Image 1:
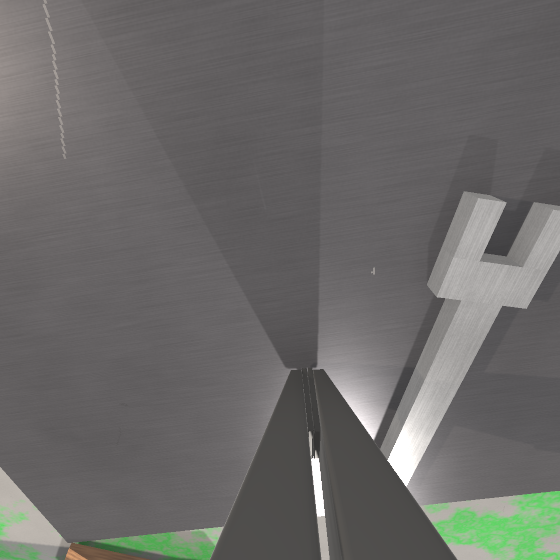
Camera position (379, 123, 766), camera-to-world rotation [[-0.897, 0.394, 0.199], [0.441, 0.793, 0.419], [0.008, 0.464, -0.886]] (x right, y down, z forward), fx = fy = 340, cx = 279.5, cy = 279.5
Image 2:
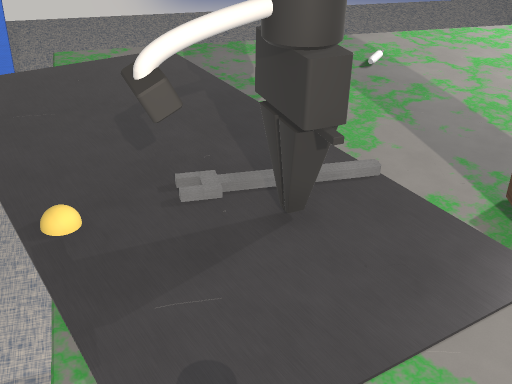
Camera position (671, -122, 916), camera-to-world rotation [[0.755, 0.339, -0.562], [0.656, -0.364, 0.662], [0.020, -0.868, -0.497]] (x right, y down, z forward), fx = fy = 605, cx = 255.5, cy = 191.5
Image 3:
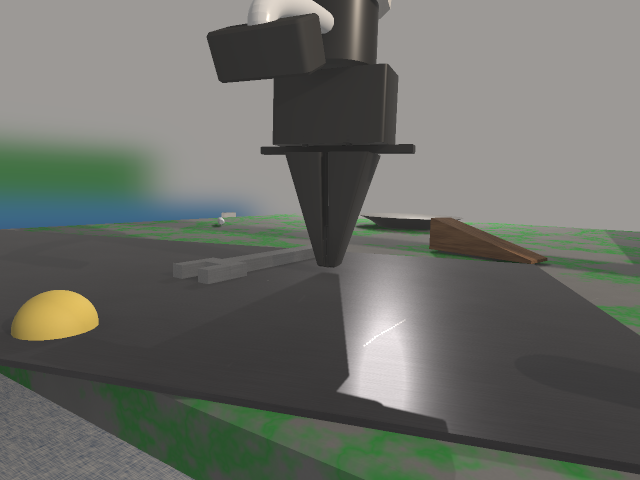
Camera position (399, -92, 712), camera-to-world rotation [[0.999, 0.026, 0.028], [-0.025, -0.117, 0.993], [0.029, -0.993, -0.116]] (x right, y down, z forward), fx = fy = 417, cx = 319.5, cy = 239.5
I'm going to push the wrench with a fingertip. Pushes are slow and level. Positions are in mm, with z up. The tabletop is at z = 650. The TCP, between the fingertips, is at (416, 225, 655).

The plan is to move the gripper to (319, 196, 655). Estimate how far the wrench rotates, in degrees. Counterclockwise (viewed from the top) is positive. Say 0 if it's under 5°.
-18
